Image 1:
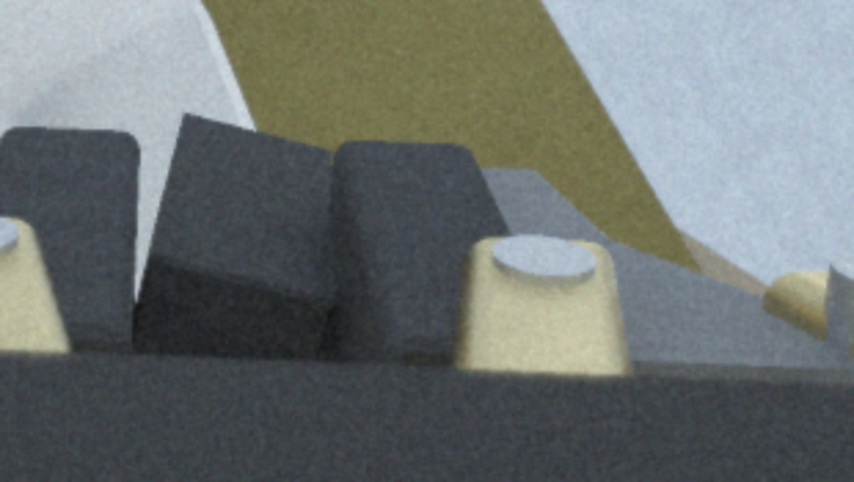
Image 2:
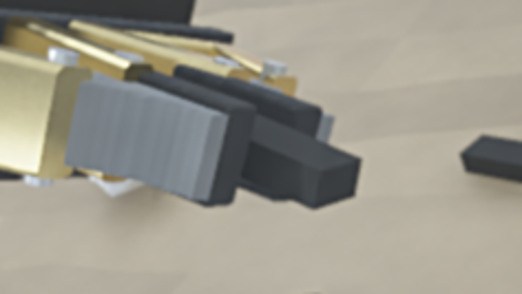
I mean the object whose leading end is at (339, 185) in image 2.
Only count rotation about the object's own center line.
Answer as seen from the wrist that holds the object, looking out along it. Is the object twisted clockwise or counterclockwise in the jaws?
clockwise
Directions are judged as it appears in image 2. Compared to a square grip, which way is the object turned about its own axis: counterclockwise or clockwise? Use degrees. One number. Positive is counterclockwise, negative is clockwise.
12
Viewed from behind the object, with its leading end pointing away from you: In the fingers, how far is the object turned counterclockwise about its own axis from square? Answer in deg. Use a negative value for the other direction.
-12
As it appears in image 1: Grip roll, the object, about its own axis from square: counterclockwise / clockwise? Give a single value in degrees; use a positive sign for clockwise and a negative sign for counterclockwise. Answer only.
12
